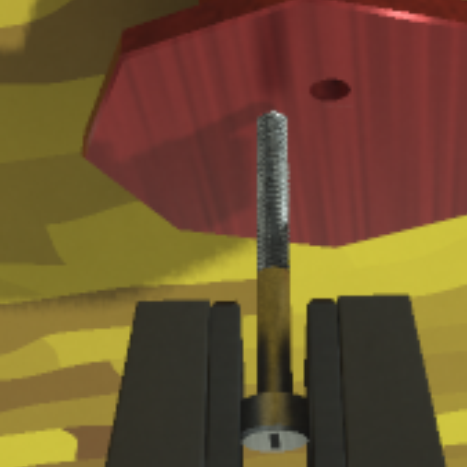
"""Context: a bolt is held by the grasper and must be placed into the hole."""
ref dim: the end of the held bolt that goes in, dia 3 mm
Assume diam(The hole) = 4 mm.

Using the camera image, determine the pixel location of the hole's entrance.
(329, 90)

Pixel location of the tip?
(271, 118)

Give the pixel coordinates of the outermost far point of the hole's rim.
(329, 101)

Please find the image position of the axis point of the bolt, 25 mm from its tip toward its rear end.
(274, 411)

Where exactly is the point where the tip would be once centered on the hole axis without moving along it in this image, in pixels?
(330, 105)

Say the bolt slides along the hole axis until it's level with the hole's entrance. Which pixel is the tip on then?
(271, 103)

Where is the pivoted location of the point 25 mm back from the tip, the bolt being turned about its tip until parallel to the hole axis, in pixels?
(274, 411)

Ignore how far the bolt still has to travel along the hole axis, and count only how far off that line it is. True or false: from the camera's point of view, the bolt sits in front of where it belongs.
False

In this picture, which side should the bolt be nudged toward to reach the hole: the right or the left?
It should be nudged toward the right.

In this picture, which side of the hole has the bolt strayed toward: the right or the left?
It has strayed toward the left.
